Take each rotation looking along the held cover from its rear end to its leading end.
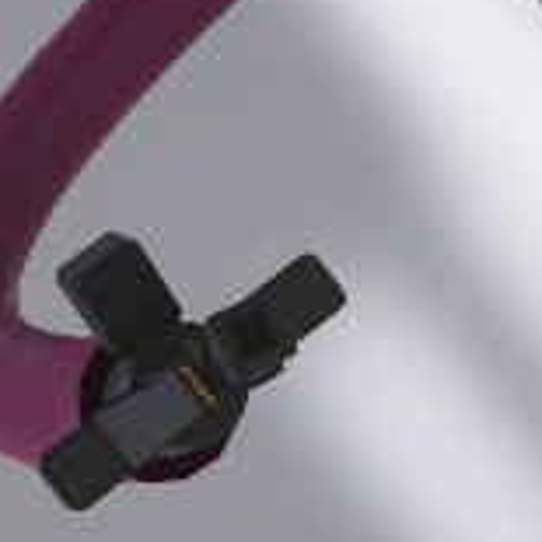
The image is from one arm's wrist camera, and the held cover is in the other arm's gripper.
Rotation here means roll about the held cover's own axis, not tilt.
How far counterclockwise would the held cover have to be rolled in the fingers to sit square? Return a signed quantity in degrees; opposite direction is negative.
-13
